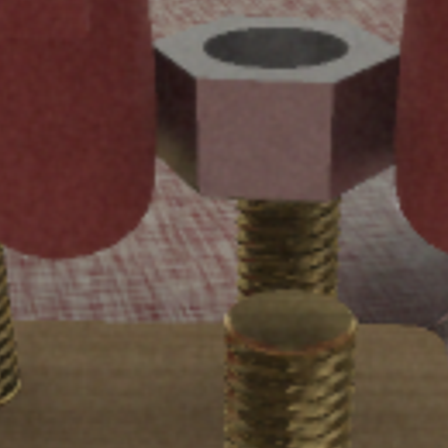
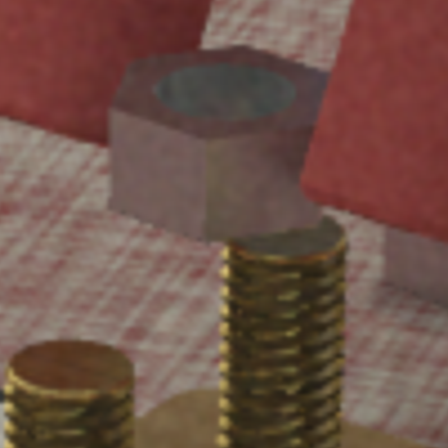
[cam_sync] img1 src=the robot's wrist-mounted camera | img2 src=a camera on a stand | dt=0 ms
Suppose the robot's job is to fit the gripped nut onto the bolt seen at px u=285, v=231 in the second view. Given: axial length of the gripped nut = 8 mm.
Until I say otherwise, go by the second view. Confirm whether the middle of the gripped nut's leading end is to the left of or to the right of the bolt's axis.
Left
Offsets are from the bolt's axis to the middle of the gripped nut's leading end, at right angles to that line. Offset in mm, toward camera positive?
10.0 mm
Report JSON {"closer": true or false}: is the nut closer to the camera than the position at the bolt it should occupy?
{"closer": true}
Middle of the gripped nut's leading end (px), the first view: [274, 162]
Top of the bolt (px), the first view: [290, 316]
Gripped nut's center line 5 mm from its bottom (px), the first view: [275, 95]
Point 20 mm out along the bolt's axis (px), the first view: [296, 30]
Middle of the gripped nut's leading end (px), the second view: [223, 195]
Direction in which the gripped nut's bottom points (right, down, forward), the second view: [-0.01, 0.88, 0.47]
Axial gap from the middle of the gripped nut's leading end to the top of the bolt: 7.4 mm
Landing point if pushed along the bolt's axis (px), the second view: [221, 284]
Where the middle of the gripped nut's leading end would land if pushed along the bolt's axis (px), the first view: [273, 253]
